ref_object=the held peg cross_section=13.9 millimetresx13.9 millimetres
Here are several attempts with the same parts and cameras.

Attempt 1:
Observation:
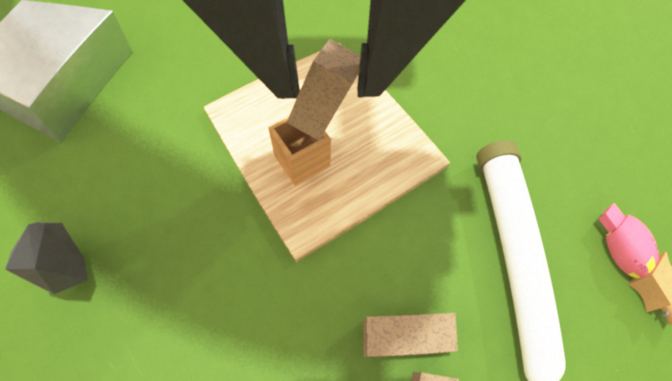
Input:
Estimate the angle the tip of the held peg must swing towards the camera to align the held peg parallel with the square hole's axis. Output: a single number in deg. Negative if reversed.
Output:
0

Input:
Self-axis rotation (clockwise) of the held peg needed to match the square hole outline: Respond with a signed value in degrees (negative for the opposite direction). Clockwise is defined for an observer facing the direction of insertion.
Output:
34

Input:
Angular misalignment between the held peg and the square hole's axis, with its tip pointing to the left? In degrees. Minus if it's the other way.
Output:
19

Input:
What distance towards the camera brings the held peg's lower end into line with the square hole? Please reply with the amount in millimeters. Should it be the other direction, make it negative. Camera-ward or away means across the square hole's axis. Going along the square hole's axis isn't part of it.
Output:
2

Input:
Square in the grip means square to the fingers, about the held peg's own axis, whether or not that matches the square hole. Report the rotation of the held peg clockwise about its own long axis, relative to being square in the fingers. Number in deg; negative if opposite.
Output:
24
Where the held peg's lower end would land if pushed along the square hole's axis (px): (310, 126)
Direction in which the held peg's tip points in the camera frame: [-0.35, 0.44, 0.83]

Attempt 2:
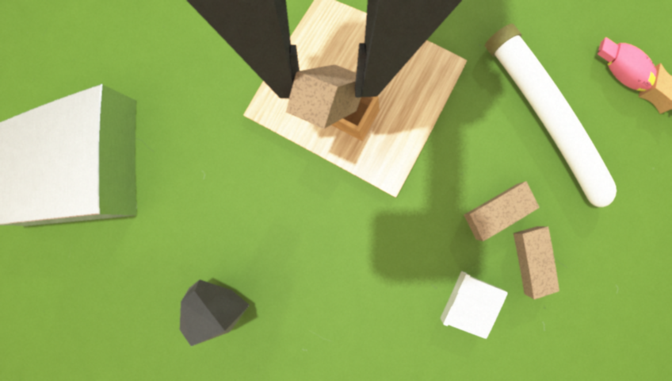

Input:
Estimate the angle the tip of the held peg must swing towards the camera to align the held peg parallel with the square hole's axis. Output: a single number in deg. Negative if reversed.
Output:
21

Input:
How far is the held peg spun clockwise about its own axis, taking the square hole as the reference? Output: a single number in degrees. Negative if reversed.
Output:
-4

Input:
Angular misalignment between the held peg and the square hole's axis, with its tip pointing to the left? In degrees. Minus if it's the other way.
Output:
-21

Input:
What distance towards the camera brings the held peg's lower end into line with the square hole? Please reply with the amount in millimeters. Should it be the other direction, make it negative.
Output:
0

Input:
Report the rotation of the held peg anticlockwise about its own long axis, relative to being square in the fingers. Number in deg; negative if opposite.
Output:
-19
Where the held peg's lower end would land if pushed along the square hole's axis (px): (351, 104)
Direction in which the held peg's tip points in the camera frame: [0.36, -0.36, 0.86]

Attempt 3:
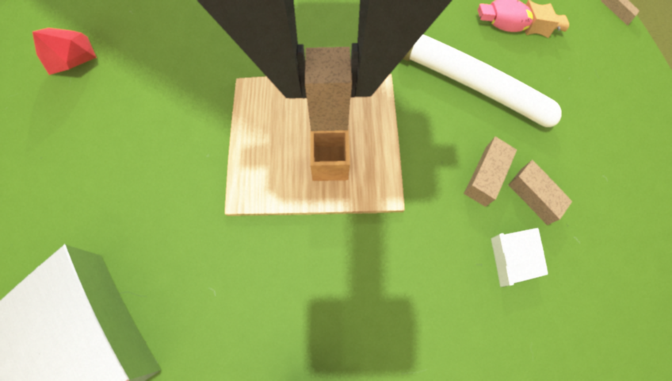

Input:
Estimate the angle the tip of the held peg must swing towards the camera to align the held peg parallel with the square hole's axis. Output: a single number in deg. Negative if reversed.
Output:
0

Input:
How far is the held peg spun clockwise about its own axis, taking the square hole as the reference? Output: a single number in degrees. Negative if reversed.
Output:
0

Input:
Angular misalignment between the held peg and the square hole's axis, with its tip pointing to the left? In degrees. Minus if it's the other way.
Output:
0

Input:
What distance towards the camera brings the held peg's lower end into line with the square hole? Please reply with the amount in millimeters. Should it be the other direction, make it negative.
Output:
0

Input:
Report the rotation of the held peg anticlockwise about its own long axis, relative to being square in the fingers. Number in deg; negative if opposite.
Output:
0
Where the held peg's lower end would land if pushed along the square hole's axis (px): (329, 146)
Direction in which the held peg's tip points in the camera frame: [-0.01, 0.30, 0.95]

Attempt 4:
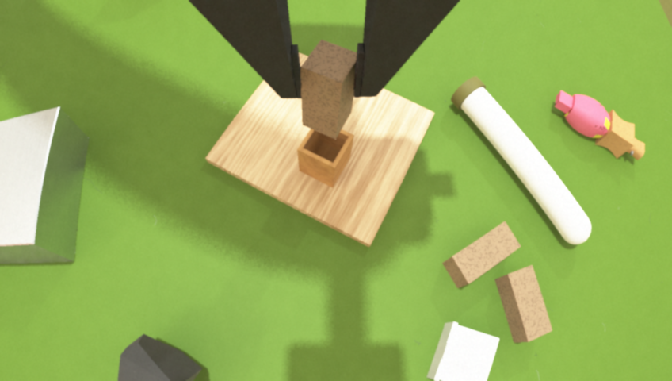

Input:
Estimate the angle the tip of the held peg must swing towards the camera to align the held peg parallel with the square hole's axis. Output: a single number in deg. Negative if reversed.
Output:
-2

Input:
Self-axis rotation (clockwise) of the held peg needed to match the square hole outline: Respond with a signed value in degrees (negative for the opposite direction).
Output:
2

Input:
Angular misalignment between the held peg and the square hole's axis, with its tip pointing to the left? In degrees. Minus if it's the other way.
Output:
1

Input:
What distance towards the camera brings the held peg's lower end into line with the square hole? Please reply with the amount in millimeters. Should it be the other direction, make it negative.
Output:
0

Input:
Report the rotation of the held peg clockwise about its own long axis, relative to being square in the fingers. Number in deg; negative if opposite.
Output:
27
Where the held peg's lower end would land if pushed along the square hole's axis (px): (325, 142)
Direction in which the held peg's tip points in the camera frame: [-0.06, 0.41, 0.91]

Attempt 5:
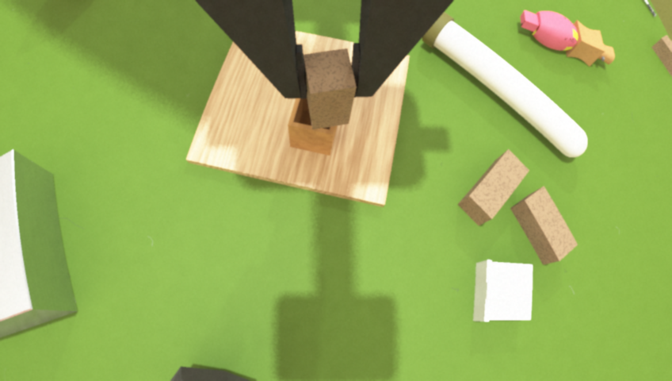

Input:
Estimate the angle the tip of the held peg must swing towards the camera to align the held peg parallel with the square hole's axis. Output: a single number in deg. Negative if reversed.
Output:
7

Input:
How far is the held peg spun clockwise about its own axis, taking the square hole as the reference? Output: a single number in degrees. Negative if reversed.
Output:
-23

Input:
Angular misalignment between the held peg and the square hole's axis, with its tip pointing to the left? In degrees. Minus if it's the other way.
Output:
-1

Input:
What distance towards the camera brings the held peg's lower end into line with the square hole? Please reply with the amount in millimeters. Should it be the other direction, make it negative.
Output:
-1

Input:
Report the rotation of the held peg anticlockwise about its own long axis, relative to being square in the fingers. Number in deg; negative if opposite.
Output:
9
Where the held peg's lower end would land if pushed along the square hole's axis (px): (327, 113)
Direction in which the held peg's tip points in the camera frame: [-0.04, 0.18, 0.98]

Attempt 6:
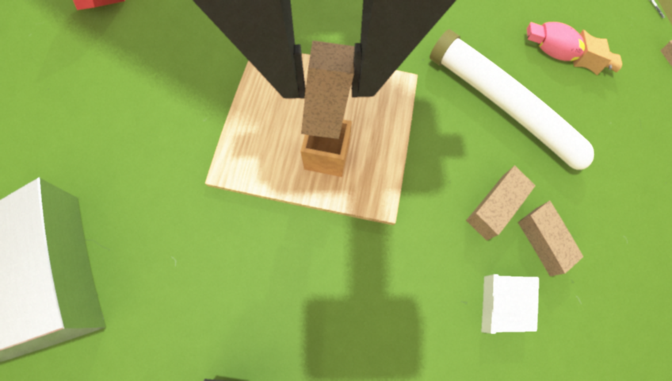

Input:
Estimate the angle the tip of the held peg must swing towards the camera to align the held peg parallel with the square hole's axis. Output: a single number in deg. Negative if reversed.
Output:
-13

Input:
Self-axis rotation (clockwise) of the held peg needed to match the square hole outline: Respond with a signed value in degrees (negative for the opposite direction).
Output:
8

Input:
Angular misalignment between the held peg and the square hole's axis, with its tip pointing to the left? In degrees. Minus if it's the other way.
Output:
8

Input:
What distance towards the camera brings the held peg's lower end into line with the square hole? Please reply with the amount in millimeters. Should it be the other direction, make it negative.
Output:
-1

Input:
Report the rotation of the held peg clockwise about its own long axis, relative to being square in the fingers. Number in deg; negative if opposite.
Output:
5
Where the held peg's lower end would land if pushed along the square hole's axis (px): (322, 137)
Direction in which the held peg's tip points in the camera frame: [-0.14, 0.51, 0.85]

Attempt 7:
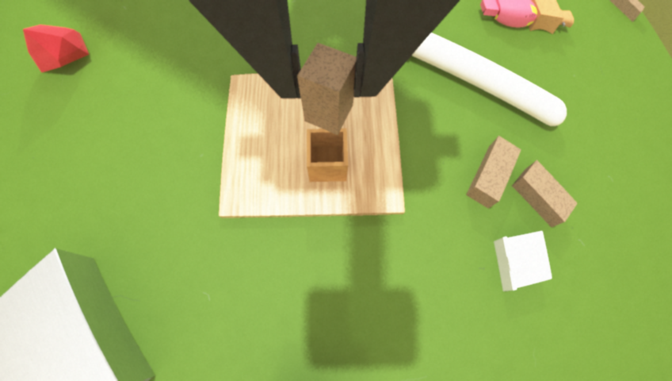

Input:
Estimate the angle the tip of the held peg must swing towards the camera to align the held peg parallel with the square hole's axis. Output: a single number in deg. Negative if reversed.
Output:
1

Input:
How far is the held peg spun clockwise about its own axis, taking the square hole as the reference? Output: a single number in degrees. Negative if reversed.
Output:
26

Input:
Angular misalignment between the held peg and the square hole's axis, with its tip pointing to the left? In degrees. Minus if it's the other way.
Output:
0

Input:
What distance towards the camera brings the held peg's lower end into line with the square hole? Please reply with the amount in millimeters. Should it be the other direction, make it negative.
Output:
4

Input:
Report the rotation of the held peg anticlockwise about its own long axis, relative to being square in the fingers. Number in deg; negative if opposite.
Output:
-26
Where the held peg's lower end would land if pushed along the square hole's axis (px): (329, 138)
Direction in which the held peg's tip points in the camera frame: [-0.01, 0.26, 0.96]
